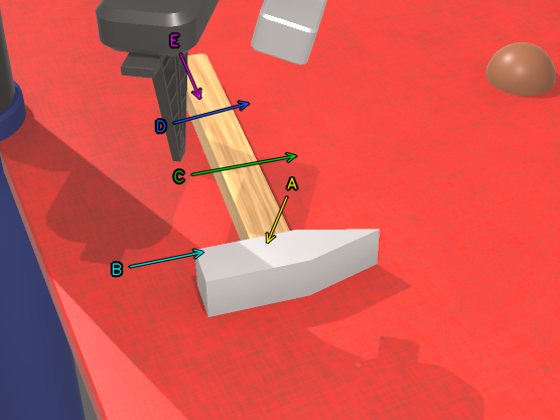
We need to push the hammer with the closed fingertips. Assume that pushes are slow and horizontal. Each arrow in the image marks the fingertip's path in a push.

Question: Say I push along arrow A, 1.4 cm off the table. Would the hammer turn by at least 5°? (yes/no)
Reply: yes
